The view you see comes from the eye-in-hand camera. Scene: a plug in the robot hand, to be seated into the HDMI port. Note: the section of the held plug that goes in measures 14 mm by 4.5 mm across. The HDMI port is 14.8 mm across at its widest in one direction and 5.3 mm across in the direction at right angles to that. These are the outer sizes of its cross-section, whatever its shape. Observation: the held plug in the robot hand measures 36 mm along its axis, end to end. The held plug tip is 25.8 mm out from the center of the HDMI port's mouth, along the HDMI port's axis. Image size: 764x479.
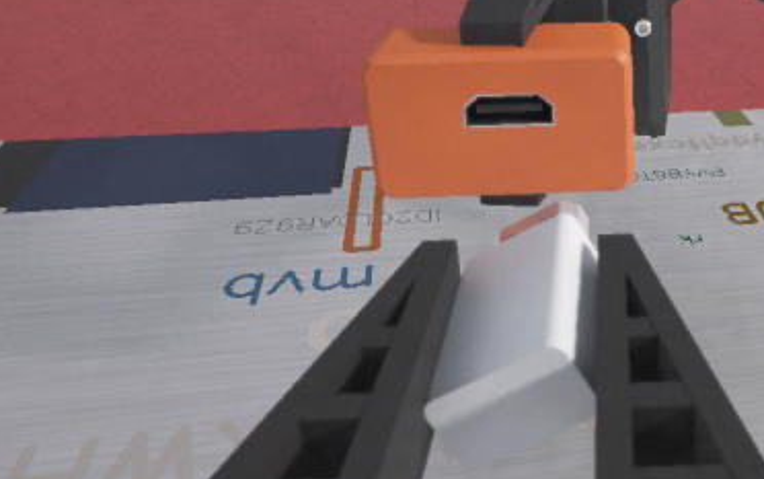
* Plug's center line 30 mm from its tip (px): (517, 370)
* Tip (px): (538, 226)
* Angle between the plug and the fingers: 0.7°
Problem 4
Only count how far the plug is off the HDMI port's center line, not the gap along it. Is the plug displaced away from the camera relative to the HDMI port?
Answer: Yes
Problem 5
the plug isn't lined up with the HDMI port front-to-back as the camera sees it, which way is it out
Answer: back, away from the camera
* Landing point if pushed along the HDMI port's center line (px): (549, 147)
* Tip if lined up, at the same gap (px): (488, 182)
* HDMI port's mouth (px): (508, 110)
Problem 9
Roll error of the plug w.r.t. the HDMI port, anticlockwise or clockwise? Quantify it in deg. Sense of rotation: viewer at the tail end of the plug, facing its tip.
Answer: Anticlockwise, 26.6°
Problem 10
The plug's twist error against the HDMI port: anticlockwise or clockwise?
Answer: The twist error is anticlockwise.
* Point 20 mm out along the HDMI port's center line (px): (493, 163)
